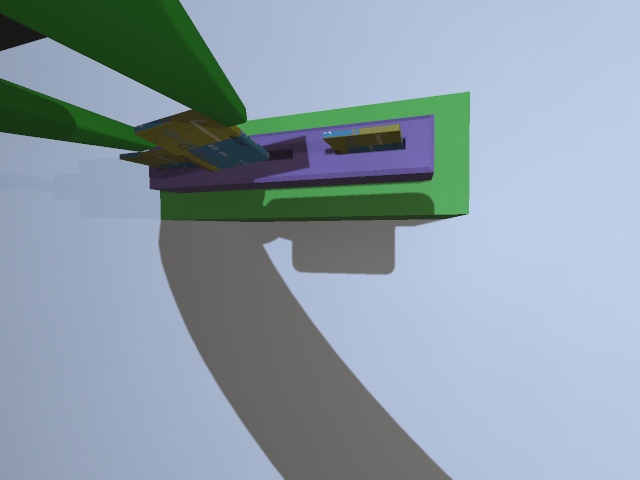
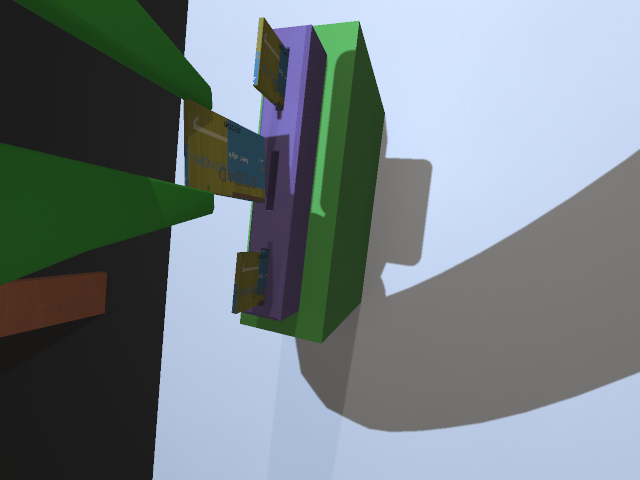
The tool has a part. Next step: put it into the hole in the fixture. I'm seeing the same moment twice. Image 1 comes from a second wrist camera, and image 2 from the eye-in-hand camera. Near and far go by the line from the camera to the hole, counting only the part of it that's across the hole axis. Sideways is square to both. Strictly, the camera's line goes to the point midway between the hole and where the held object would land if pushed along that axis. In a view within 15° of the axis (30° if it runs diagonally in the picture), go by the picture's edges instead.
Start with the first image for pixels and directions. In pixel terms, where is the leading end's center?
[239, 163]

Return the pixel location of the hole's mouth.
[263, 156]

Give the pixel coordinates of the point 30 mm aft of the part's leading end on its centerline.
[175, 122]

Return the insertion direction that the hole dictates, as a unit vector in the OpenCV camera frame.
[0.31, -0.03, 0.95]

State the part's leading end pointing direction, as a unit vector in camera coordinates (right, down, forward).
[0.32, 0.13, 0.94]

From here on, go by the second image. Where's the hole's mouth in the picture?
[271, 180]

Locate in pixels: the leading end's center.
[263, 170]

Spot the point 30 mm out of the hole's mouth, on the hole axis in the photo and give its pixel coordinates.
[228, 163]

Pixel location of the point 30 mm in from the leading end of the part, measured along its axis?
[192, 146]

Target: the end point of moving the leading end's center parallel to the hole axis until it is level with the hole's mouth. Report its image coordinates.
[285, 180]

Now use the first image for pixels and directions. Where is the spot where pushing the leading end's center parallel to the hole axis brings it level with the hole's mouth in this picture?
[264, 172]

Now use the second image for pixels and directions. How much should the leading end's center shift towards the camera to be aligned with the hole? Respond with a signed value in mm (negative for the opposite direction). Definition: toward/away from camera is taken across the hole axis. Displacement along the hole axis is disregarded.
-6

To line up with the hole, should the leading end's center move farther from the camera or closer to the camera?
Farther

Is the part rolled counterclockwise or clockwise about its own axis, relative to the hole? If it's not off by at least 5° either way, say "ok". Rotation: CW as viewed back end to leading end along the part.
Counterclockwise

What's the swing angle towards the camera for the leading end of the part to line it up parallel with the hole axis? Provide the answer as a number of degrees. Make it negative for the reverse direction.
-9

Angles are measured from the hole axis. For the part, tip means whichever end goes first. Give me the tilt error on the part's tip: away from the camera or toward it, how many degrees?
Toward the camera, 9°

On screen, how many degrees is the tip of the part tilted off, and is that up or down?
3°, up

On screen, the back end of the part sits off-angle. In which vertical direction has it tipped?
Down

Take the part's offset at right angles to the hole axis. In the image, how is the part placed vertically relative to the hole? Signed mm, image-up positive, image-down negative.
+2 mm

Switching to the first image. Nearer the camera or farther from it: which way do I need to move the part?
Farther from it.

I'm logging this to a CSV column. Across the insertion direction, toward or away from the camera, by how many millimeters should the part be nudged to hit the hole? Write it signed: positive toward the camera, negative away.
-3
